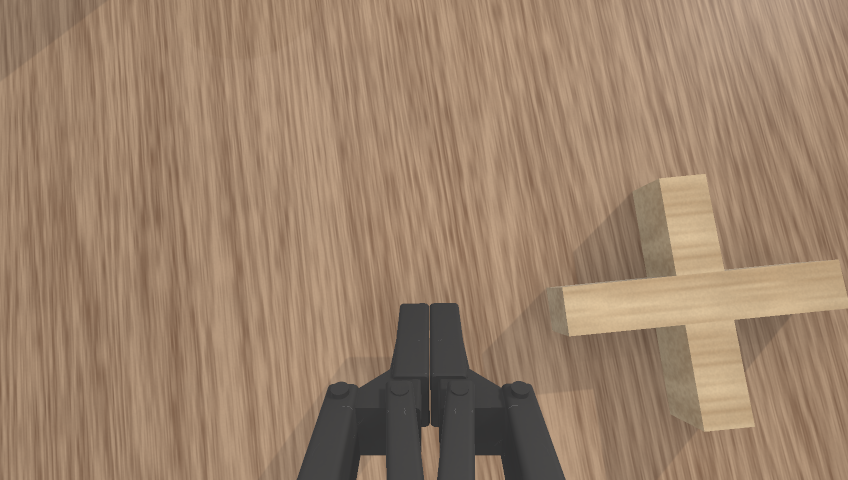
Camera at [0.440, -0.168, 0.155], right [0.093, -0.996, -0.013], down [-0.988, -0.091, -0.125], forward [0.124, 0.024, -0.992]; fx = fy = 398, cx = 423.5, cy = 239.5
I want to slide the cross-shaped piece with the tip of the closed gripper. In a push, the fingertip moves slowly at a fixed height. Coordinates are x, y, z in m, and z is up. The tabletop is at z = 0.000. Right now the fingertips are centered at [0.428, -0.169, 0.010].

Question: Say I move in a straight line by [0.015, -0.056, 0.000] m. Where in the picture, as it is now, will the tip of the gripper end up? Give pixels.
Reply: [590, 297]

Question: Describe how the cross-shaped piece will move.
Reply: It slides along with almost no turn.
